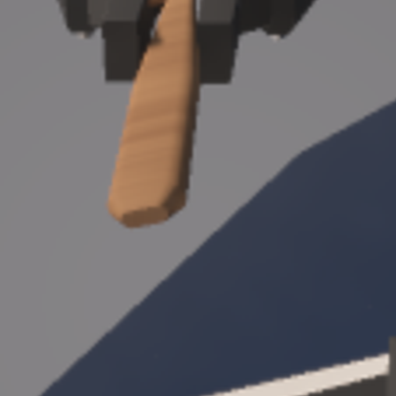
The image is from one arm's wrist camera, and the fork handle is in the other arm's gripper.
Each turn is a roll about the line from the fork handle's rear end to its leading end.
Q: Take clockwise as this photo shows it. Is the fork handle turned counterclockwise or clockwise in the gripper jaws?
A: counterclockwise
